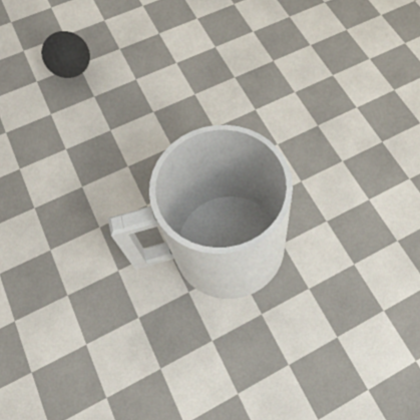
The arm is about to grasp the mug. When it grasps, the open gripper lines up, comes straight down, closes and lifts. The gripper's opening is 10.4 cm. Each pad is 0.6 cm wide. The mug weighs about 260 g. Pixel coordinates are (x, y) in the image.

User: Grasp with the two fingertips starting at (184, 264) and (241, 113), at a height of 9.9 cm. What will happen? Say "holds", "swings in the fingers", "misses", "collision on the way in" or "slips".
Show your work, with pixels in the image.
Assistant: Way in: clear.
The fingers overlap it by 0.3 cm from their tips.
Width at the pads: 8.2 cm
Once gripped, the pads press on it head-on.
Weight: about 260 g
Center of mass: (217, 225), 0.3 cm horizontally from the middle of where it's gripped
The pads can hold that.
Answer: holds
